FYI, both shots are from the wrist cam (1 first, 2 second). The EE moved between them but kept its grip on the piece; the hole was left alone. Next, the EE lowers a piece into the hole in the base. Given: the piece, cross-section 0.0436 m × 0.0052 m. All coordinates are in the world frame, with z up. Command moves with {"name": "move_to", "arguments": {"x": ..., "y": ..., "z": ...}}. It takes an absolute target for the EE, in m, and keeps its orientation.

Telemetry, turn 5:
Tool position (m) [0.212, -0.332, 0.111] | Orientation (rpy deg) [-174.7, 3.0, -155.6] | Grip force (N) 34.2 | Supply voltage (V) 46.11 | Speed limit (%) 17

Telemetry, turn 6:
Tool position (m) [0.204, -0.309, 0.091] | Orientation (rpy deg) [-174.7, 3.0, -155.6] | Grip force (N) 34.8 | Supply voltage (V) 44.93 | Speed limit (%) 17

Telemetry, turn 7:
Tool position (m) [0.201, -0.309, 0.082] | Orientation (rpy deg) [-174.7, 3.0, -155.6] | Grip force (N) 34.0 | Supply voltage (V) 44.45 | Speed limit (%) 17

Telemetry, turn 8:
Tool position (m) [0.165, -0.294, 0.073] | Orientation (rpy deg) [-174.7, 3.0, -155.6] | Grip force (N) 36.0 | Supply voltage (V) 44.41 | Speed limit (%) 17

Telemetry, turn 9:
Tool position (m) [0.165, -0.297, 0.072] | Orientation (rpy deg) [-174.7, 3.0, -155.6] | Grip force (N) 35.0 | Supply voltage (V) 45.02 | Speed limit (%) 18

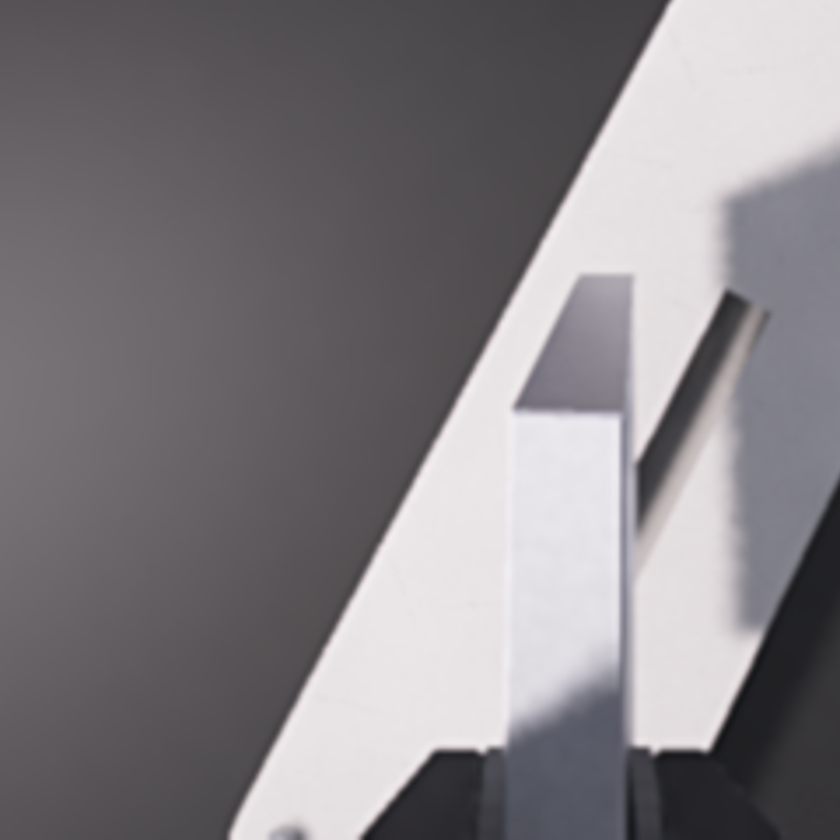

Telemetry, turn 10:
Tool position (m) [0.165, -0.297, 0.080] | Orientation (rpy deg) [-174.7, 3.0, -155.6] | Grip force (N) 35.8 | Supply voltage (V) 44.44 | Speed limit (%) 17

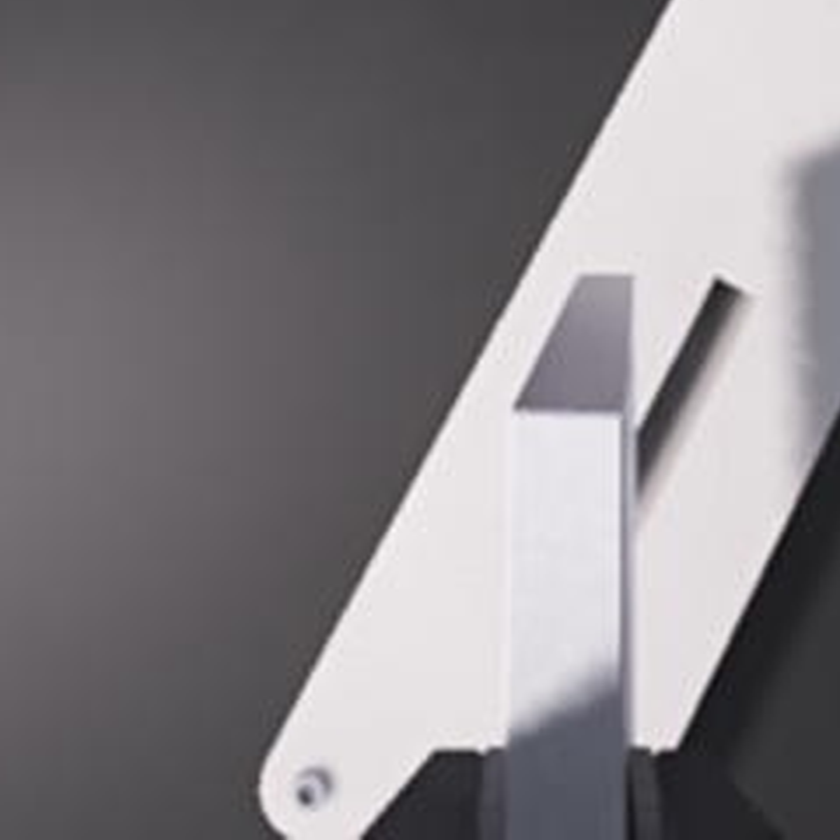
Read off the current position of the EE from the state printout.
[0.165, -0.297, 0.080]
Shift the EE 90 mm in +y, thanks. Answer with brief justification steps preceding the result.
Now at [0.165, -0.297, 0.080]
Move by [0.000, 0.090, 0.000]
x: 0.165 + 0.000 = 0.165
y: -0.297 + 0.090 = -0.207
z: 0.080 + 0.000 = 0.080
=> {"name": "move_to", "arguments": {"x": 0.165, "y": -0.207, "z": 0.080}}
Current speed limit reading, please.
17%
